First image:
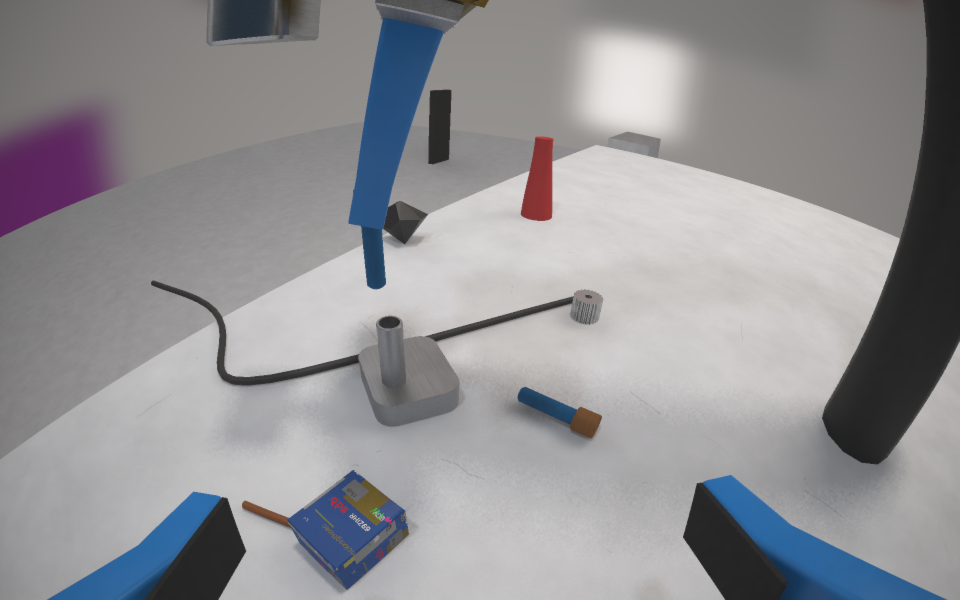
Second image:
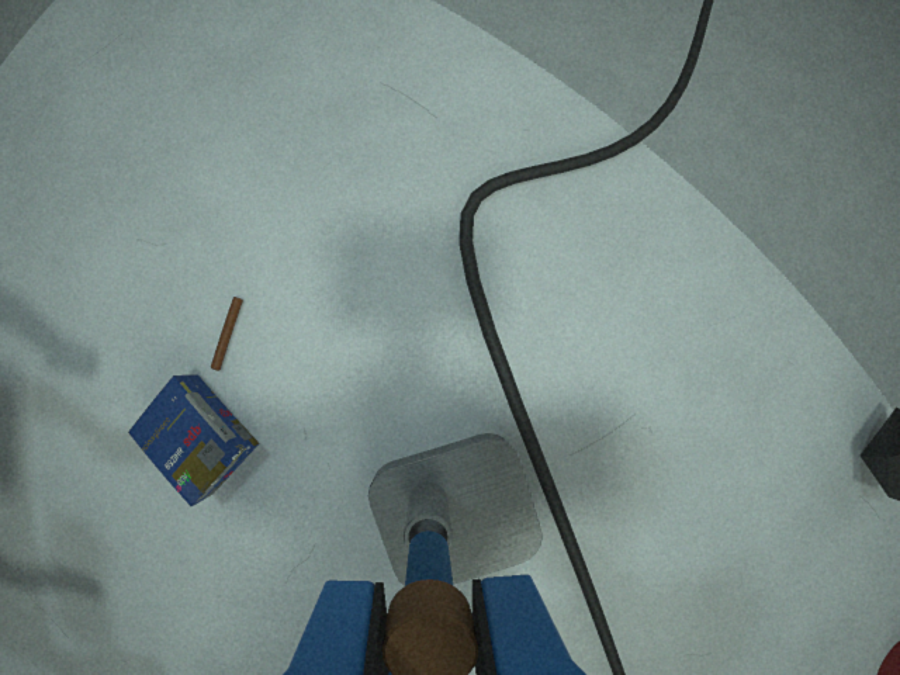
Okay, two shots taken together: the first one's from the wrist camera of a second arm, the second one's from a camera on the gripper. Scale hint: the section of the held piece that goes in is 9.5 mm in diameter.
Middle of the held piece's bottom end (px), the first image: (376, 286)
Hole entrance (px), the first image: (389, 322)
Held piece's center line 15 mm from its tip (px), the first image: (374, 258)
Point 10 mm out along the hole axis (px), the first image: (388, 306)
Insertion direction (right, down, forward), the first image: [-0.05, 0.86, 0.51]
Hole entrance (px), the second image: (428, 537)
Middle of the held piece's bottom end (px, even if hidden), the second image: (428, 547)
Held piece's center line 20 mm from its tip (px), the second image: (429, 579)
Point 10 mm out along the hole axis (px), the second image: (428, 549)
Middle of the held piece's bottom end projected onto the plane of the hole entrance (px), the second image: (428, 520)
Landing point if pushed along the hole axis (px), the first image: (379, 322)

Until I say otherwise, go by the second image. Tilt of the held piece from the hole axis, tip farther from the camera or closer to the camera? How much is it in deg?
1° farther

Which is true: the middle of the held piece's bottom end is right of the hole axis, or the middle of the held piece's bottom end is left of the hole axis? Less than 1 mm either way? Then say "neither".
neither

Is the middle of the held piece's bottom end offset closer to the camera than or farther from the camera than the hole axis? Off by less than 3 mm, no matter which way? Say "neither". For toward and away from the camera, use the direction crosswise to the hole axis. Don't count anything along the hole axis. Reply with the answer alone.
Closer

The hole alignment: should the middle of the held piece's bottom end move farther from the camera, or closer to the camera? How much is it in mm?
5.0 mm farther
